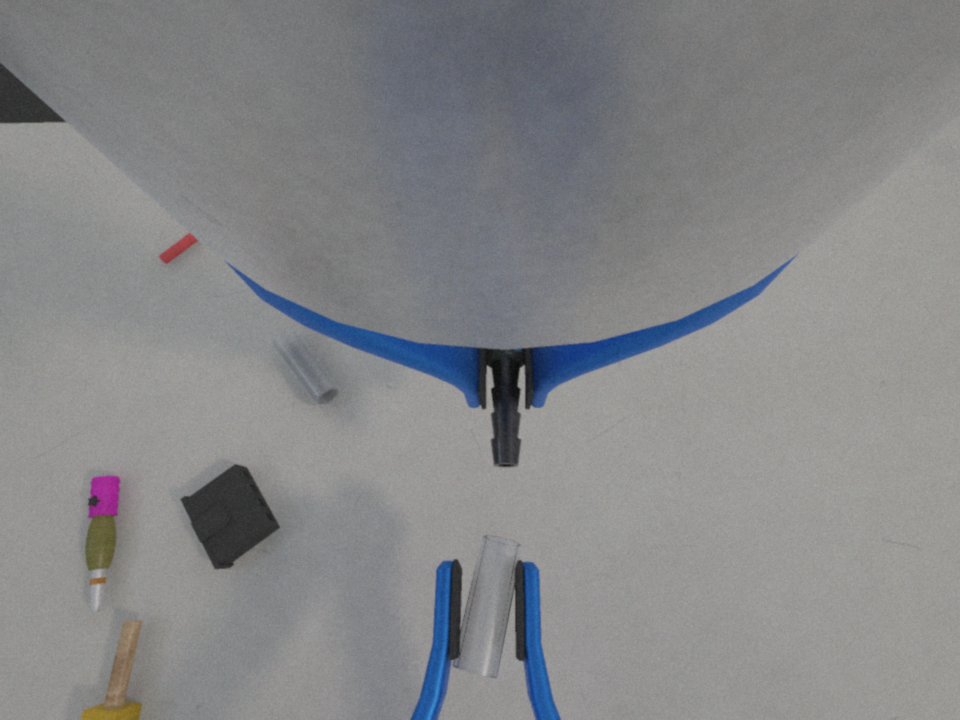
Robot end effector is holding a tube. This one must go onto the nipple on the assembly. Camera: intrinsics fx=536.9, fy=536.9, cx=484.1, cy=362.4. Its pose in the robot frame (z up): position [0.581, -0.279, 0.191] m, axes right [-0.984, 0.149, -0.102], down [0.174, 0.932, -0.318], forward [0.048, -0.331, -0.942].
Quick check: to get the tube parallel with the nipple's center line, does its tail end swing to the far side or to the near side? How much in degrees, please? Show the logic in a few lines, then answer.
If it were straight, the tube would be seen about 87° from end-on
It's seen about 81° from end-on
Its tail end leans 87 - 81 = 6° to the near side, so its leading end points to the far side
=> 6 degrees to the far side

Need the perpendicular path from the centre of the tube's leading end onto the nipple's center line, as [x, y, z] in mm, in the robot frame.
[-1.7, -0.1, 8.8]

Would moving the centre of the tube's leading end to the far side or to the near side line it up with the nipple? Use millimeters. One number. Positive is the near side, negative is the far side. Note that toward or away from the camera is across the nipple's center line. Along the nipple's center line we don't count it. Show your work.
Leading end at [502, 540], nipple at [506, 465]
Gap along the axis ≈ 18.2 mm
Pushed straight on, it lands at [502, 471]
Its miss has a component of 5.9 px to the far side
Scale that way ≈ 0.67 px/mm
Offset = 5.9 / 0.67 = 8.8 mm
=> 8.8

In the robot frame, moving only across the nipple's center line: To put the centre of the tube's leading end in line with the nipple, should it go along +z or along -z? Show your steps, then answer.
Move right ≈ 1.0 mm, along [-0.99, 0.16, -0.07]
Move to the far side ≈ -8.9 mm, along [0.07, 0.03, -1.00]
z: 1.0 × -0.07 + -8.9 × -1.0 = 8.8 mm
=> +z

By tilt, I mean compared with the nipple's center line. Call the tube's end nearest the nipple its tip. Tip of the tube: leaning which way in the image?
Right

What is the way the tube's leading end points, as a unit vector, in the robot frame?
[-0.35, -0.92, -0.16]

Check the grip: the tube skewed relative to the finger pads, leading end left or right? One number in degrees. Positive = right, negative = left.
12
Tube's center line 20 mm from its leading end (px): [484, 623]
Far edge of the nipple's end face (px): [505, 467]
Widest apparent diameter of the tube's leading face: 42 px
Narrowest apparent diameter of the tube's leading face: 7 px
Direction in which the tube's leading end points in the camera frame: [0.23, -0.87, 0.44]
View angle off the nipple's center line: 80 degrees
